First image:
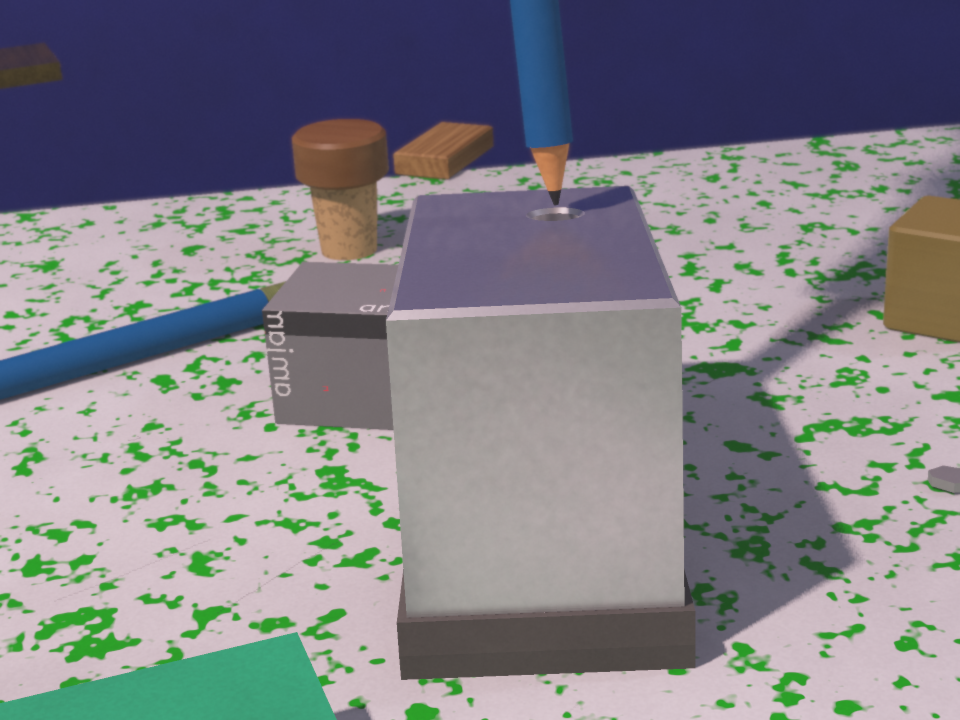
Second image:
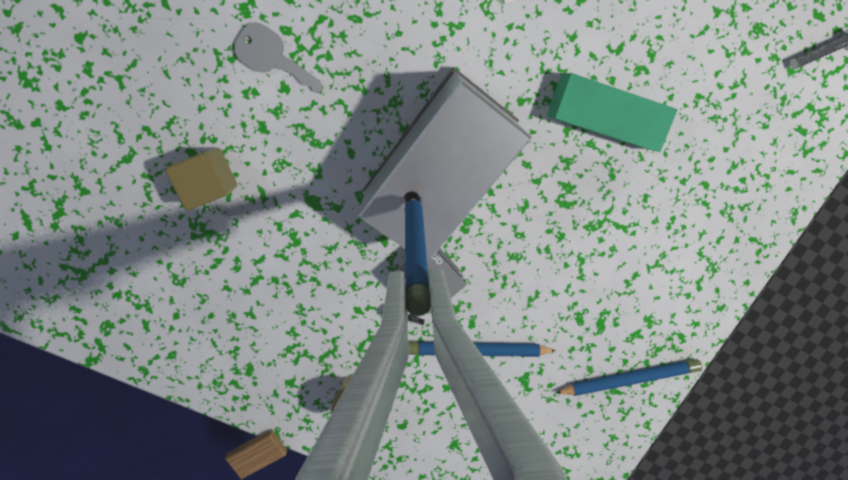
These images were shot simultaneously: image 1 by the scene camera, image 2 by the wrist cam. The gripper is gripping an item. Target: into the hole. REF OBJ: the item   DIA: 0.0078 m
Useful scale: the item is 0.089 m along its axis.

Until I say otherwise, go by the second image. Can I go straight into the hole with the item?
No. Tilt the item's tail end 5 degrees to the near side, pivoting on its leading end. Move the item 0.7 mm left and 1.2 mm to the far side. Then guide it straight in.
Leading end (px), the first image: (556, 204)
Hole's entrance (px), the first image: (555, 214)
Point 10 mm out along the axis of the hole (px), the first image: (553, 154)
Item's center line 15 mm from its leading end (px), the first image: (546, 114)
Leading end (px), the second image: (413, 199)
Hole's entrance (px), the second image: (411, 200)
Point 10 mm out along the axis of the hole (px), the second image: (411, 207)
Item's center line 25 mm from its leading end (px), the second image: (414, 222)
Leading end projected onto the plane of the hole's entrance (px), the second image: (413, 198)
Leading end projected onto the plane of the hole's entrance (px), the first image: (556, 216)
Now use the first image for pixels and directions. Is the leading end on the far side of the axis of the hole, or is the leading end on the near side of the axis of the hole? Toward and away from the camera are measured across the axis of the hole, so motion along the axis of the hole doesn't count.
Near side
